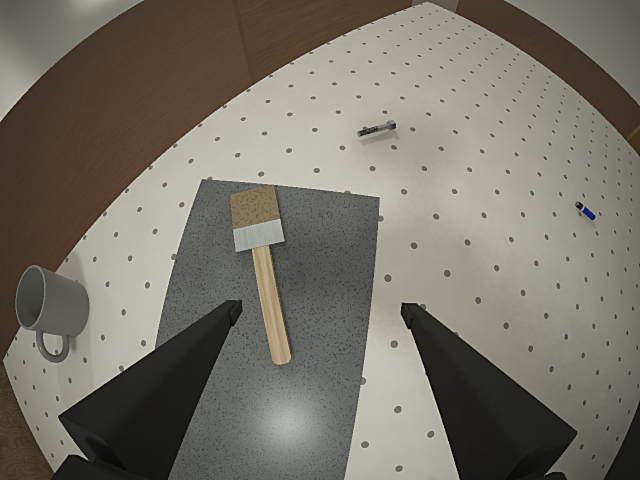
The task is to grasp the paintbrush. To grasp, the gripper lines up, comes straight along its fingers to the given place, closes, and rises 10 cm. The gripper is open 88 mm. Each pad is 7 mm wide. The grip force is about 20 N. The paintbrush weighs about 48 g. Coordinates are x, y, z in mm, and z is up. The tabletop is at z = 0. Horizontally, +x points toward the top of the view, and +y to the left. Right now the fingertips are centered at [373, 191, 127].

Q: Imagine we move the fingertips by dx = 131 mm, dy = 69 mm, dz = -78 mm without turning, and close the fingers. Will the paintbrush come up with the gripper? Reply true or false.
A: false

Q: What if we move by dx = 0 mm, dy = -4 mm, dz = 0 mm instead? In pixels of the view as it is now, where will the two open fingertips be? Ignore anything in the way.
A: [248, 305] and [407, 307]

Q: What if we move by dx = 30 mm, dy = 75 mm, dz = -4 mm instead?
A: [145, 255] and [268, 260]

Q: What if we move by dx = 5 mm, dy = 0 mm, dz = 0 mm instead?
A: [242, 296] and [400, 298]

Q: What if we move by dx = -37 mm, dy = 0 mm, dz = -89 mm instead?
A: [270, 362] and [375, 364]

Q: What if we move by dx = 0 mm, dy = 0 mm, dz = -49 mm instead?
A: [260, 314] and [382, 316]

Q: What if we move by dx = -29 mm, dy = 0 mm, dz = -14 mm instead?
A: [247, 355] and [396, 358]

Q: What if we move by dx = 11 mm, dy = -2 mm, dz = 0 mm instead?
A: [247, 285] and [403, 287]

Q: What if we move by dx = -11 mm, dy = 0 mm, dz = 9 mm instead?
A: [236, 322] and [406, 325]
